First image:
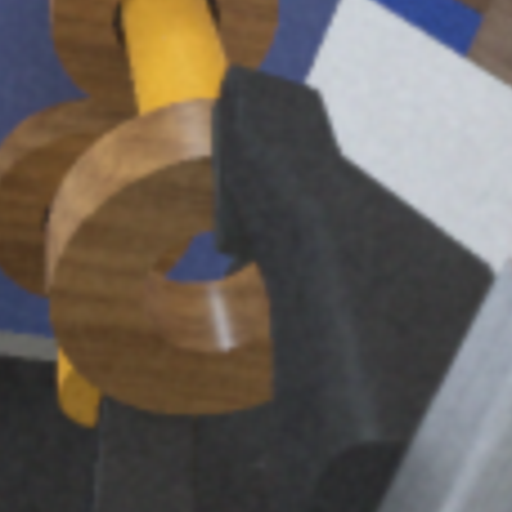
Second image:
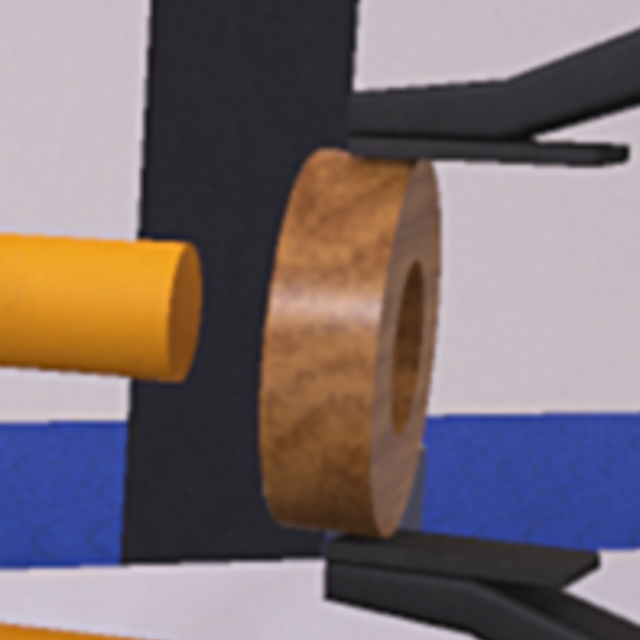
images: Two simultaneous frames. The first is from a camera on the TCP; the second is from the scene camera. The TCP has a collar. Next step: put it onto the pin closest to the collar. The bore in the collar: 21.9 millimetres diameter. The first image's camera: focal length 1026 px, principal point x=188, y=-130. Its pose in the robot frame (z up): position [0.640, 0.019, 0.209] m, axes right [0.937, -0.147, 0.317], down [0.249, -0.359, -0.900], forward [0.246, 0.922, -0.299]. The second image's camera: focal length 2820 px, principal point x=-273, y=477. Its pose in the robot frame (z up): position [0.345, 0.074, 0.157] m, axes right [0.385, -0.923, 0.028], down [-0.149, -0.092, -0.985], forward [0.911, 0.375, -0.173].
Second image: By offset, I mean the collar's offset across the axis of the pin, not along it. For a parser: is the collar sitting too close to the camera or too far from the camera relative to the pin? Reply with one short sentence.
It is too close to the camera.
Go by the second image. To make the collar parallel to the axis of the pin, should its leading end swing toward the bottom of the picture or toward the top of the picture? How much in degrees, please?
down, 1 deg
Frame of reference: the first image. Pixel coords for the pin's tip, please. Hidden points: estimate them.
x=202, y=155
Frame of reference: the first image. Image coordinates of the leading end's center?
x=204, y=227
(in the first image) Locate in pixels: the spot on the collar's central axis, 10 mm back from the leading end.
x=216, y=276
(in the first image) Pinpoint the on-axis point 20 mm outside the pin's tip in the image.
x=223, y=239
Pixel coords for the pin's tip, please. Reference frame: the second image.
x=184, y=313
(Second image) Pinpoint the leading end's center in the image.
x=302, y=338
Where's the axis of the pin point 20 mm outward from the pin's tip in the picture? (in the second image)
x=343, y=324
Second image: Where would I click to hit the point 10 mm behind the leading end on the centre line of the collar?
x=383, y=345
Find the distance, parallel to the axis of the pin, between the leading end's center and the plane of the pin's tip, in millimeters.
15.3 mm
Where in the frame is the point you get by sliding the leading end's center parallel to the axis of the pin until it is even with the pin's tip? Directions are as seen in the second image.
x=180, y=329
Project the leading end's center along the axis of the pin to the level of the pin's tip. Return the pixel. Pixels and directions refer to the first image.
x=189, y=163
